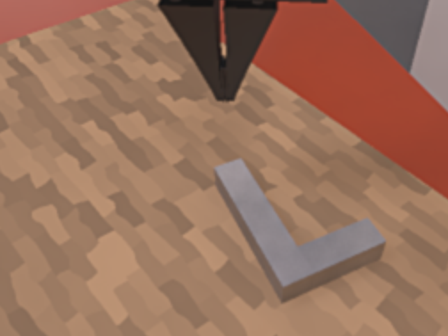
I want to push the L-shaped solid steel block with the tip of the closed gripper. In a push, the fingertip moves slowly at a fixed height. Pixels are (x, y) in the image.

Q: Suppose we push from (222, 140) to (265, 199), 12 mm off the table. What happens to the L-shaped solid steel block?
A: It slides along with almost no turn.
